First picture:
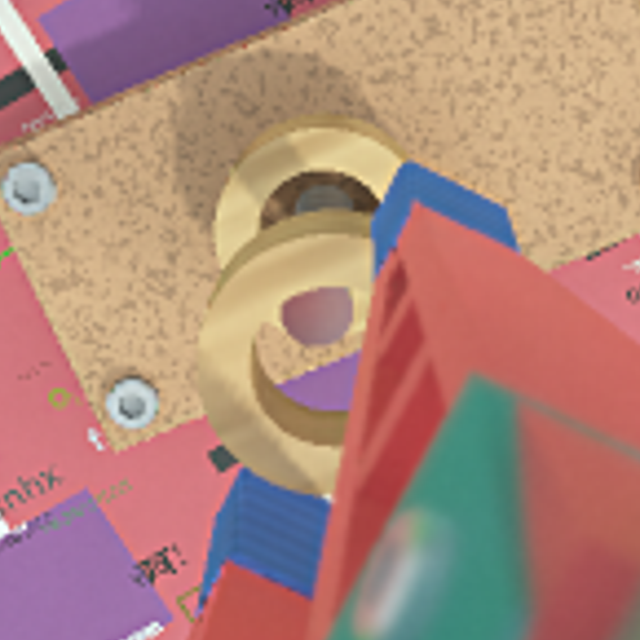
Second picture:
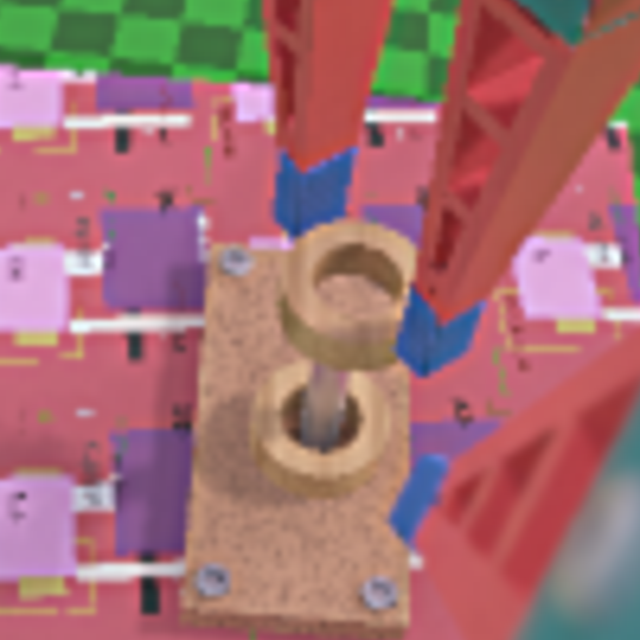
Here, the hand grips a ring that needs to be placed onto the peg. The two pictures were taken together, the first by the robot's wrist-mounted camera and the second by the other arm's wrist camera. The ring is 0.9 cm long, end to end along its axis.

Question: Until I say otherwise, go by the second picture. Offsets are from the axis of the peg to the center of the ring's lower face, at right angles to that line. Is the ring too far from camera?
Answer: Yes
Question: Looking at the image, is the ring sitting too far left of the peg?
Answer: No
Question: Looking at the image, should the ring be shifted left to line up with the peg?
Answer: Yes
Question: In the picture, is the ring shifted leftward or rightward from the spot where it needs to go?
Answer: It's shifted rightward.
